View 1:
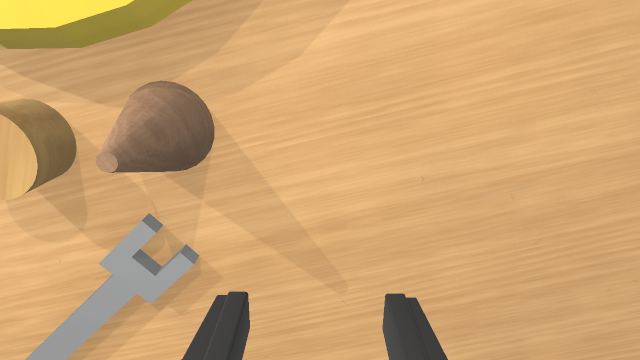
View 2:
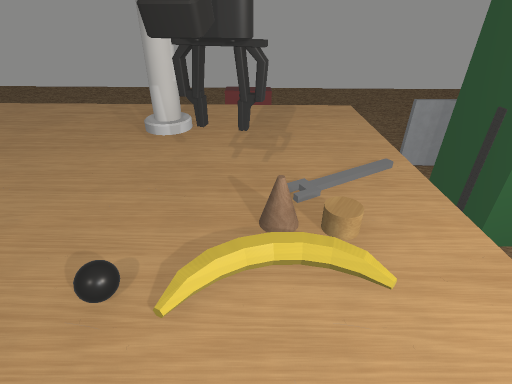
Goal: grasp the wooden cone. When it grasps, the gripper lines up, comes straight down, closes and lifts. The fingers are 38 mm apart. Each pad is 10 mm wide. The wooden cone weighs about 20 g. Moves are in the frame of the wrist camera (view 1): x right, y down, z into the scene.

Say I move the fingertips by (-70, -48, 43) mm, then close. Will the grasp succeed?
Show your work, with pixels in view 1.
Open fingertips: (91, 150) and (187, 151)
Their height above the table: 33 mm
Way in: clear.
The fingers overlap it by 23 mm from their tips.
Width at the pads: 21 mm
Once gripped, the pads press on it about 20° from head-on.
Weight: about 20 g
Center of mass: (154, 135), 2 mm horizontally from the middle of where it's gripped
The pads can hold that.
Answer: Yes.
